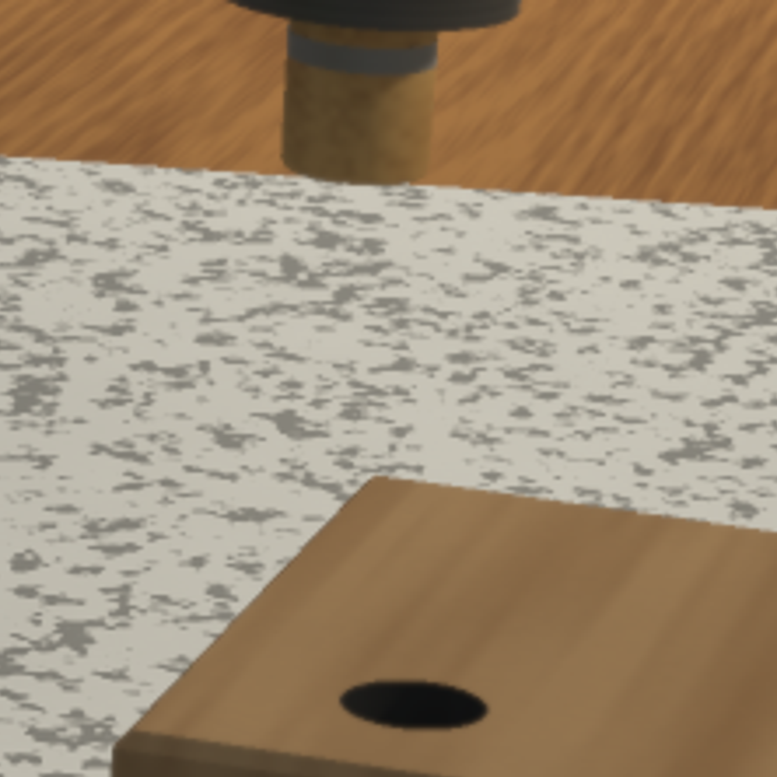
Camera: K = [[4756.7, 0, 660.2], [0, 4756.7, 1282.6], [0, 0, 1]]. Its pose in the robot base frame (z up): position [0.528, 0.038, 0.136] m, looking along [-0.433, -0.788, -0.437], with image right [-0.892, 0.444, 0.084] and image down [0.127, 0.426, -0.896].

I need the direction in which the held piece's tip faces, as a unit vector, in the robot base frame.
[0.00, -0.01, -1.00]
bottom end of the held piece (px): (354, 168)
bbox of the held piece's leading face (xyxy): [280, 150, 428, 186]

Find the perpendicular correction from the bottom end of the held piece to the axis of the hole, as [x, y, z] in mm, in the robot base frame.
[-2.7, 4.6, 0.0]
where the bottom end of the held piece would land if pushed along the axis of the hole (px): (325, 678)
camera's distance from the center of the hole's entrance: 23.3 cm
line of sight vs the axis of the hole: 70.8 deg
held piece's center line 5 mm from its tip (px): (361, 60)
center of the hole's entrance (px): (414, 704)
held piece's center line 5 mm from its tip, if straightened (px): (360, 60)

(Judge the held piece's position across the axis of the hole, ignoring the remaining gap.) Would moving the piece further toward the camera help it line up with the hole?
Yes

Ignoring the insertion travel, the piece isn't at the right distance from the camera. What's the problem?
It's too far from the camera.
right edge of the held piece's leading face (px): (428, 174)

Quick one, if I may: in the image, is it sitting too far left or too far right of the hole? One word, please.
left

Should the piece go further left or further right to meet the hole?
right
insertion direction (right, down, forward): [-0.08, 0.90, 0.44]
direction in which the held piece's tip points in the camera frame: [-0.09, 0.89, 0.44]
